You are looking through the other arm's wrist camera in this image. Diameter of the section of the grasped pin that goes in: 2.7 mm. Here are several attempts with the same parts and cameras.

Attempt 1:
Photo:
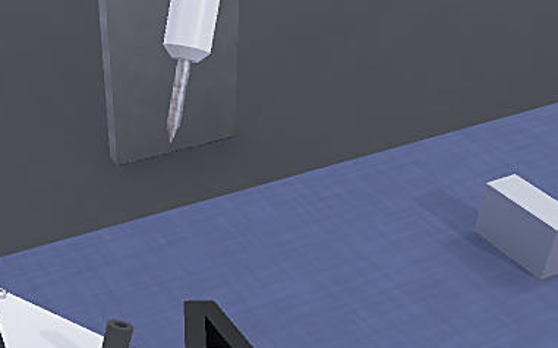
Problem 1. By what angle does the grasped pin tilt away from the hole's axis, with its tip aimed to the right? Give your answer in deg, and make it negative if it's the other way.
3
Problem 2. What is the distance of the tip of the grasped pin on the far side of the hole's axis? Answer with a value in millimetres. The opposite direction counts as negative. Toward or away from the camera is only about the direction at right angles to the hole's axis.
1
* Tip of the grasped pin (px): [170, 142]
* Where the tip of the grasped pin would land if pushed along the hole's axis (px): [127, 325]

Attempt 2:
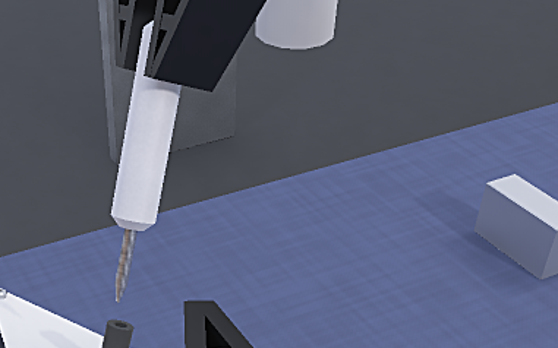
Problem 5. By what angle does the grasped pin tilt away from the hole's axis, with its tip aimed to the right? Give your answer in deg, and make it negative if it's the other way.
3
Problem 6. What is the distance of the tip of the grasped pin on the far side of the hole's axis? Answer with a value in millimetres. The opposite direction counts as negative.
-1
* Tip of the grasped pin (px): [117, 302]
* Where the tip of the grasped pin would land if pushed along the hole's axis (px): [112, 324]

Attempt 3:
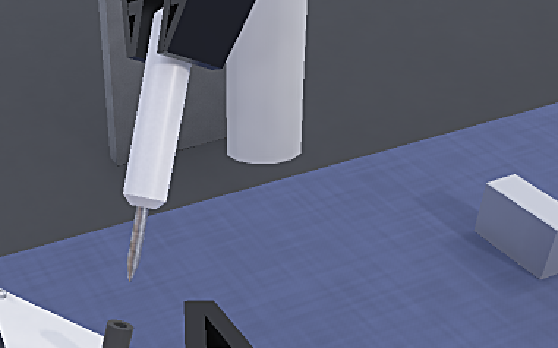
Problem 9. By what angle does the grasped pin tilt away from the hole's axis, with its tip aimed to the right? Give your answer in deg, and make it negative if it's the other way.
3
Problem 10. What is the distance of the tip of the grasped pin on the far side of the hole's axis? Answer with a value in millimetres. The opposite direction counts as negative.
3
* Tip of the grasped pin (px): [129, 281]
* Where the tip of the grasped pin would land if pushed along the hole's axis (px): [120, 320]

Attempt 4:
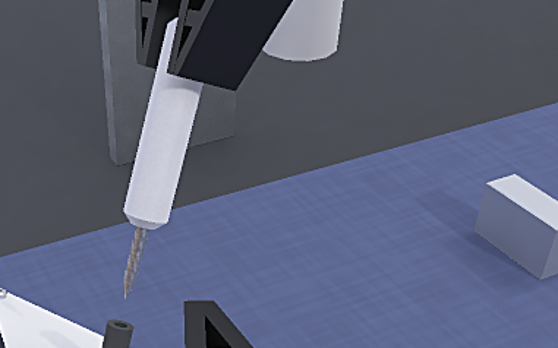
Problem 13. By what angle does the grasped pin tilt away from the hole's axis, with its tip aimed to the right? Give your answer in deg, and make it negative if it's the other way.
-1
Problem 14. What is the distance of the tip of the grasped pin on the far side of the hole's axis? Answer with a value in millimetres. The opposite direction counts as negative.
-1
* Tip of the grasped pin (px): [125, 298]
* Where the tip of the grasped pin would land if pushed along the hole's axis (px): [119, 325]

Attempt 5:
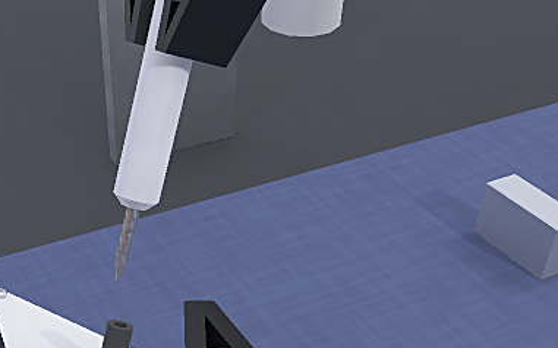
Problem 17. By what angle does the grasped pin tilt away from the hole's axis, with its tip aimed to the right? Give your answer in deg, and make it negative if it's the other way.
0
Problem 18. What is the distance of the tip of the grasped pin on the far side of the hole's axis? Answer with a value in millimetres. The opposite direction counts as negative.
-2
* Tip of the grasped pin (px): [116, 280]
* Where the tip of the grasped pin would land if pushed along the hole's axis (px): [107, 324]

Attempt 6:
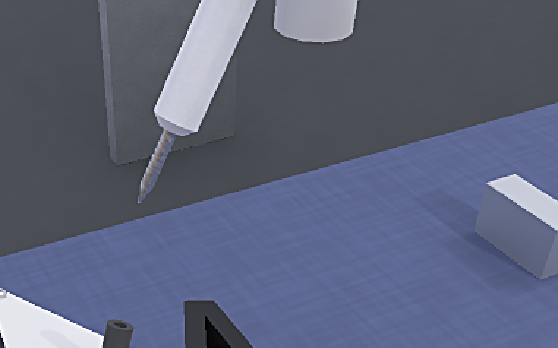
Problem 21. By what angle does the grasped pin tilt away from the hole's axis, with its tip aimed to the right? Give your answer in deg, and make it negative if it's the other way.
-11
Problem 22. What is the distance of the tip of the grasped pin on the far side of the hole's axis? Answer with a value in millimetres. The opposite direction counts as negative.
-1
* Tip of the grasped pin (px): [138, 203]
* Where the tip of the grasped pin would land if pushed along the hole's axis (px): [111, 324]
